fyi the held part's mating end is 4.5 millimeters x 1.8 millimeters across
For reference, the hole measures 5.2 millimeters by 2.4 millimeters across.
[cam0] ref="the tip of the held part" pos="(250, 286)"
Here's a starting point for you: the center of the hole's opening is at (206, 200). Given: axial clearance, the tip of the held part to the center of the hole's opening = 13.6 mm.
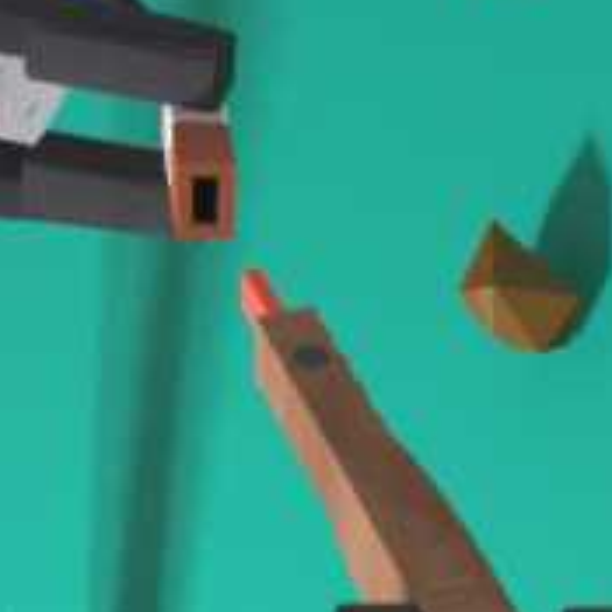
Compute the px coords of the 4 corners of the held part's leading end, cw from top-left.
(242, 269), (259, 266), (259, 302), (242, 305)

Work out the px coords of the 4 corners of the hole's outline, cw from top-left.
(194, 178), (218, 178), (217, 223), (193, 223)

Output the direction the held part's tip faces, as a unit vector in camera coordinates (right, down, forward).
[-0.40, -0.62, 0.67]

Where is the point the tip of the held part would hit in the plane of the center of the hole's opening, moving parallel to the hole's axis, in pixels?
(238, 224)

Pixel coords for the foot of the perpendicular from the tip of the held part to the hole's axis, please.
(216, 261)

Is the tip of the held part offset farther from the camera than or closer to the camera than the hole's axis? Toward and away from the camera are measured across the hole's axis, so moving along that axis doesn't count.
farther

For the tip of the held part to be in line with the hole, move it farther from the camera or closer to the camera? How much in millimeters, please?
closer, 3 mm

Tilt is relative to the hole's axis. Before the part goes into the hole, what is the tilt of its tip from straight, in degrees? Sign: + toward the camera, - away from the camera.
+10°

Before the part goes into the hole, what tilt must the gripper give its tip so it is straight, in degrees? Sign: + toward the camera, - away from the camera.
-10°

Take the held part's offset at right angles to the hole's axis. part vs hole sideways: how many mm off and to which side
3 mm, right

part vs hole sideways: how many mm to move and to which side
3 mm, left

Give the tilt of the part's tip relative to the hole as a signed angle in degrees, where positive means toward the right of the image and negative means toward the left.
-12°

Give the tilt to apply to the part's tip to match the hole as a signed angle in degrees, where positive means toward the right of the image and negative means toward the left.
+12°

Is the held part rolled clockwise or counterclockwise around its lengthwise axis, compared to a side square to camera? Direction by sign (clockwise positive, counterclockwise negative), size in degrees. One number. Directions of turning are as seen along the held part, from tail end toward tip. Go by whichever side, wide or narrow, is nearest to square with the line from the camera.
24

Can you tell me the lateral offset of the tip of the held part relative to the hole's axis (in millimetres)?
4 mm
